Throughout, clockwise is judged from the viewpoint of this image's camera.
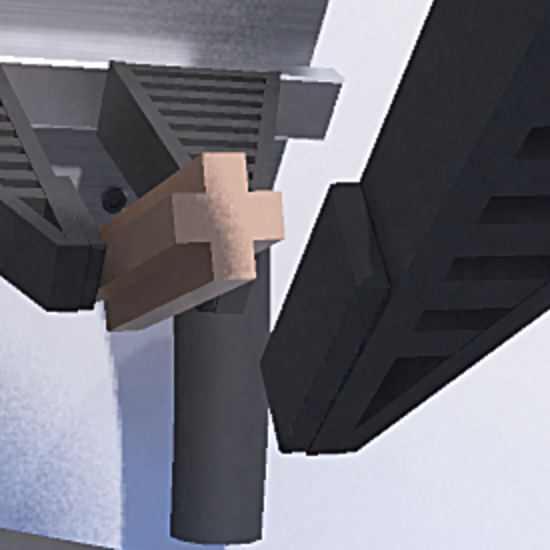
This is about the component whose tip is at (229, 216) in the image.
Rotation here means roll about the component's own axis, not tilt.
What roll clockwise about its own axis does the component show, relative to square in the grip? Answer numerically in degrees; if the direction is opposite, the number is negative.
-4
